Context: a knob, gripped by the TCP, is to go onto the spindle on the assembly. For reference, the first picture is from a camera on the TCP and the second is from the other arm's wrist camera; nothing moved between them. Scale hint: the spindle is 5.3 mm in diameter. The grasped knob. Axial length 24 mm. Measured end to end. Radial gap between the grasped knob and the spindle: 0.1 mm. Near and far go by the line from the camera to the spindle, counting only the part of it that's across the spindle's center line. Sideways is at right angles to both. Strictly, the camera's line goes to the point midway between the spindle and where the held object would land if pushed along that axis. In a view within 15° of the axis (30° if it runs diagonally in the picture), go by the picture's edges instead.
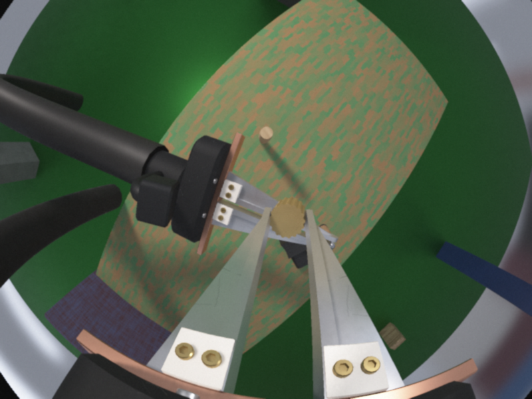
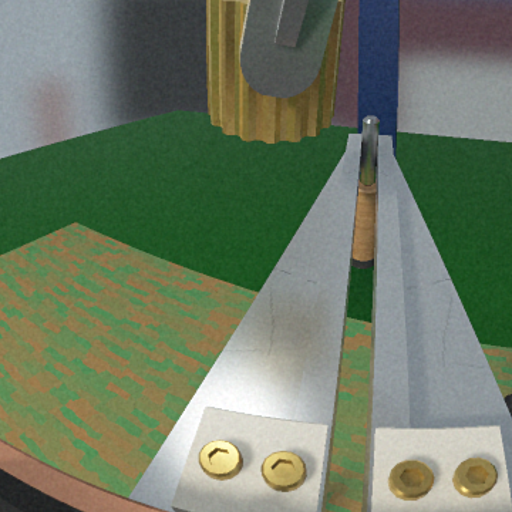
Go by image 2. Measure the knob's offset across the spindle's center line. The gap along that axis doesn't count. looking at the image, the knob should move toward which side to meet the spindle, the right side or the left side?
the right side

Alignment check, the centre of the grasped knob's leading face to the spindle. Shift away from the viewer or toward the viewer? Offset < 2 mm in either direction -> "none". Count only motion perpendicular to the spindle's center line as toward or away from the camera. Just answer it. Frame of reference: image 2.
away

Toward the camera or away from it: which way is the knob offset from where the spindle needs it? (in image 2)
Toward

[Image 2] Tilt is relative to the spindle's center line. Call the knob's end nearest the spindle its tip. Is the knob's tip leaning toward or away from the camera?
It's leaning away from the camera.

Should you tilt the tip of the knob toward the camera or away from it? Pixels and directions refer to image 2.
toward

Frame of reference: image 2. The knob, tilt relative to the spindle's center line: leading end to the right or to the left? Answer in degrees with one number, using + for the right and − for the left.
-4.1

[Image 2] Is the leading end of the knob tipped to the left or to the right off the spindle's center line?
left
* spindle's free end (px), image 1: [332, 246]
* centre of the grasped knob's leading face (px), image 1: [290, 212]
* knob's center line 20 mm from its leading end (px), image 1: [287, 219]
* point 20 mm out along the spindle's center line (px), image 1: [337, 255]
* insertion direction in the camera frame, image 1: [0.09, -0.13, 0.99]
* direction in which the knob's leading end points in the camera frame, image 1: [0.18, -0.18, 0.97]
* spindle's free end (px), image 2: [371, 117]
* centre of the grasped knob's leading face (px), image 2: [271, 112]
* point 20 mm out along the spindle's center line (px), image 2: [374, 56]
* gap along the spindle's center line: 20.6 mm
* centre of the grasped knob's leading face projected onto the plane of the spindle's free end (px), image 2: [275, 201]
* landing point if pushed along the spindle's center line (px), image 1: [290, 207]
